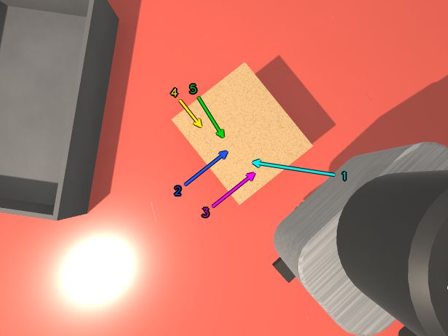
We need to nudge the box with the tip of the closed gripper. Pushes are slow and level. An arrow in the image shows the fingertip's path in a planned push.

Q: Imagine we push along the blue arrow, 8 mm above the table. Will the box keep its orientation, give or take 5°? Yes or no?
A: Yes

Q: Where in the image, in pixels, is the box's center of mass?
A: (239, 139)

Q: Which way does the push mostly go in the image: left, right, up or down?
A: right
